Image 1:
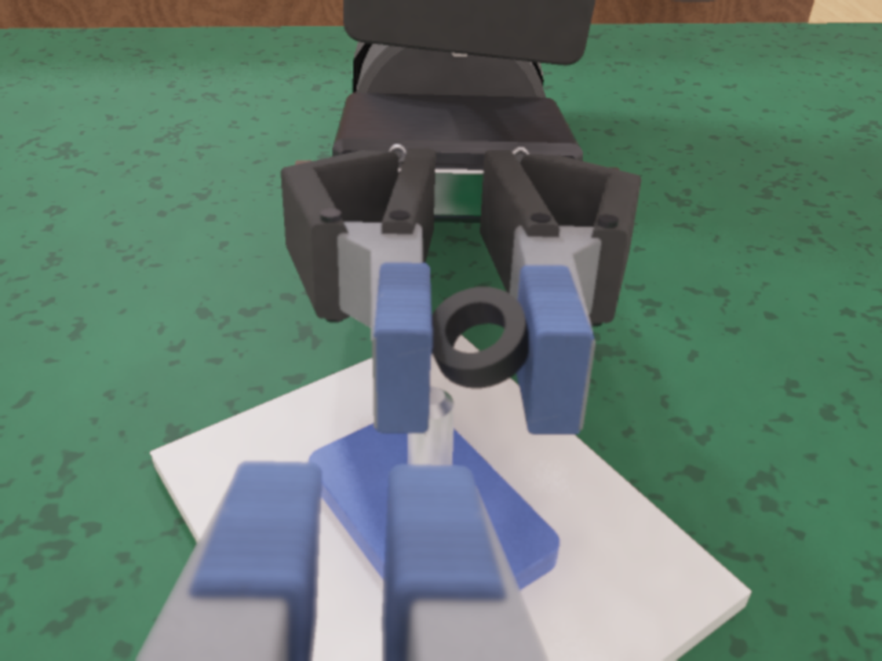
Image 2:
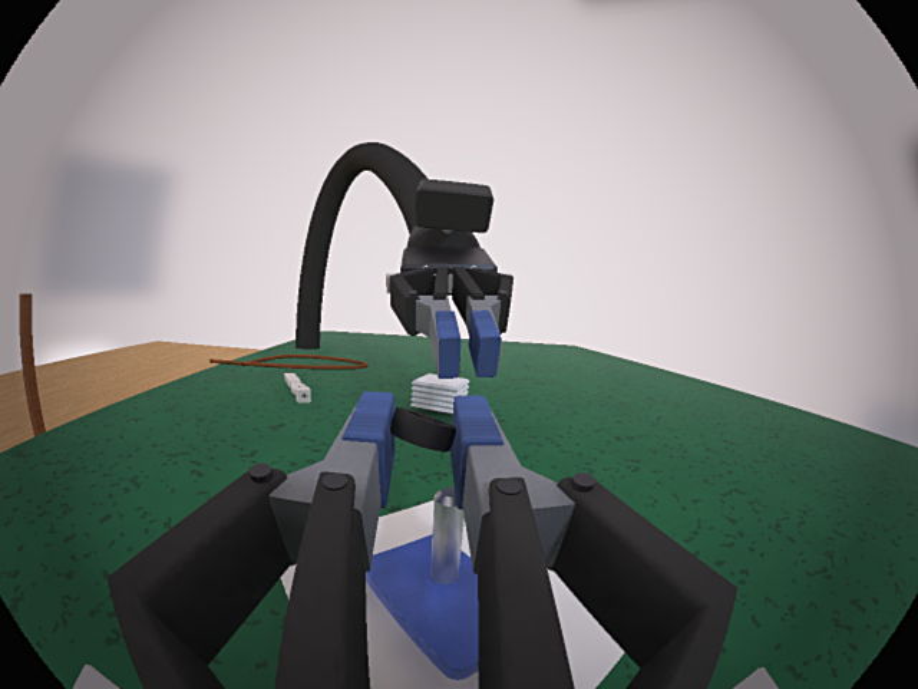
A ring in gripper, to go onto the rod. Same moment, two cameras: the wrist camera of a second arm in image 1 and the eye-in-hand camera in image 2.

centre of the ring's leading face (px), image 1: (483, 348)
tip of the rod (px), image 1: (430, 395)
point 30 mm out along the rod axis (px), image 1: (432, 274)
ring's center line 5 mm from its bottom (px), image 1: (477, 332)
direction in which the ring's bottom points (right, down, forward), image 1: [0.25, 0.59, 0.77]
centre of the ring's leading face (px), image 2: (419, 440)
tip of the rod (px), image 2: (450, 492)
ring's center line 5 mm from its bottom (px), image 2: (424, 424)
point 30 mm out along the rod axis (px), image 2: (458, 395)
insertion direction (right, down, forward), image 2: [-0.07, 0.99, 0.10]
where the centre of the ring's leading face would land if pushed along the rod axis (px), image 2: (417, 485)
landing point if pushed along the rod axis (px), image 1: (479, 406)
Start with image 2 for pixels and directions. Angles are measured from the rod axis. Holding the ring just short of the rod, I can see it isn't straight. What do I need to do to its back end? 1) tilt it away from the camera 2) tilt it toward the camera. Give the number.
2
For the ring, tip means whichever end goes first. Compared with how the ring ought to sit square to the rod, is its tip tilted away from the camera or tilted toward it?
Toward it
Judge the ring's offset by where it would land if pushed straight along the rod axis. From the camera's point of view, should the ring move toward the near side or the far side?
Toward the near side.
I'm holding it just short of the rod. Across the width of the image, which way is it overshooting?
To the left.
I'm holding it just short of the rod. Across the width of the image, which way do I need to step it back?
To the right.
